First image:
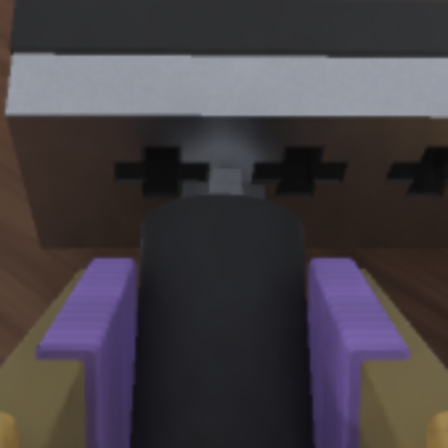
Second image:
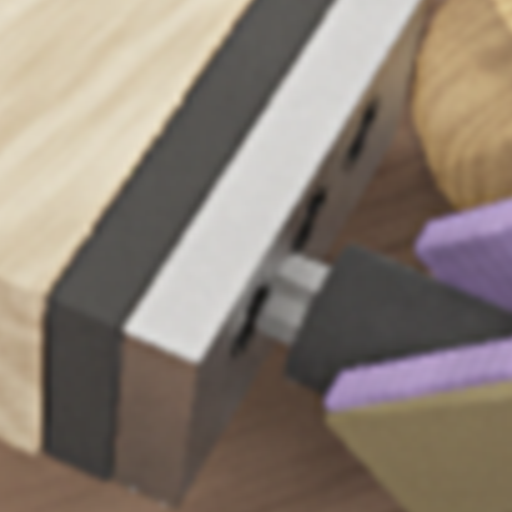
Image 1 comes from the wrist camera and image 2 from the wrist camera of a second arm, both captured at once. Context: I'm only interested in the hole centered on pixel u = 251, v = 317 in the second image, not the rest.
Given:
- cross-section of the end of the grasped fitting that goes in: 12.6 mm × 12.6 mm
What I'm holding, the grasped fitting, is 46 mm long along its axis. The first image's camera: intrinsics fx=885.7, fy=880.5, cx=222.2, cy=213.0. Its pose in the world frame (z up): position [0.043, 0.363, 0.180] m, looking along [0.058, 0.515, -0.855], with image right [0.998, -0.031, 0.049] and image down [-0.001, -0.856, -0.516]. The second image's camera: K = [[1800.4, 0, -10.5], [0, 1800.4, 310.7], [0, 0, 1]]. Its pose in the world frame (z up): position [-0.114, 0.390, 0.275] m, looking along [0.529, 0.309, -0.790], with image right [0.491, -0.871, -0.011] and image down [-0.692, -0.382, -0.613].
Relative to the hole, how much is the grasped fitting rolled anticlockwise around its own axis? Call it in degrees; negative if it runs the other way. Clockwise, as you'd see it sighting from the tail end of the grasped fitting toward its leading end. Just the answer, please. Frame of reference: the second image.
-2
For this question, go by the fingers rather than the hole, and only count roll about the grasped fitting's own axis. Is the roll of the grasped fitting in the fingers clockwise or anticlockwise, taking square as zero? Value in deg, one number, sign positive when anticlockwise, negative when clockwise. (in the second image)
-5
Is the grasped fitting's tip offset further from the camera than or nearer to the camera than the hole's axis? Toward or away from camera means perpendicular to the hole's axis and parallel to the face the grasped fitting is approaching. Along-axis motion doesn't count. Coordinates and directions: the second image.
further
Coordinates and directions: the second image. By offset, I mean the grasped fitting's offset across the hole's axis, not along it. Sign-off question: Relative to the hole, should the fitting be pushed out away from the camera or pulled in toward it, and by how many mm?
In toward the camera, 9 mm
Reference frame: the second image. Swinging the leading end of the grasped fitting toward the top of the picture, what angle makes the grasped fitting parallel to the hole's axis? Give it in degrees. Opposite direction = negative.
-1
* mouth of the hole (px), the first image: (161, 173)
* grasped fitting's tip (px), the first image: (222, 189)
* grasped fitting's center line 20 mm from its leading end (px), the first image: (222, 307)
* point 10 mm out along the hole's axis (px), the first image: (161, 230)
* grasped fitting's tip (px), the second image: (277, 291)
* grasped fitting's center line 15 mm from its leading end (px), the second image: (370, 332)
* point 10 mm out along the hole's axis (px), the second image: (316, 344)
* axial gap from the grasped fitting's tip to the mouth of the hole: 0 mm
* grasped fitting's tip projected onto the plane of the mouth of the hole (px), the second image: (275, 290)
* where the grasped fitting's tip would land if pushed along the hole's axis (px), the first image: (222, 188)
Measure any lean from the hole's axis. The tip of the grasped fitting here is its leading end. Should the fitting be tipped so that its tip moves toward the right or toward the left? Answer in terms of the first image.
Its tip should move toward the left.
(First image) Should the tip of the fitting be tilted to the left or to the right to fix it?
The tip should be tilted to the left.
